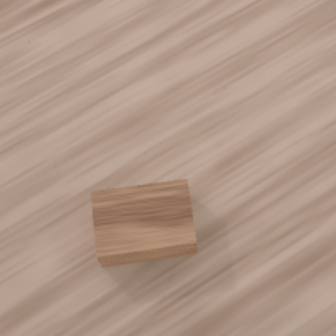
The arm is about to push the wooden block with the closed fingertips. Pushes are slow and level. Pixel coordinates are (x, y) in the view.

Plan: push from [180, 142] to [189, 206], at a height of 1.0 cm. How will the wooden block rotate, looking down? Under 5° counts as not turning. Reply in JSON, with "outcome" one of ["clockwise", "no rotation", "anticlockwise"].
{"outcome": "clockwise"}
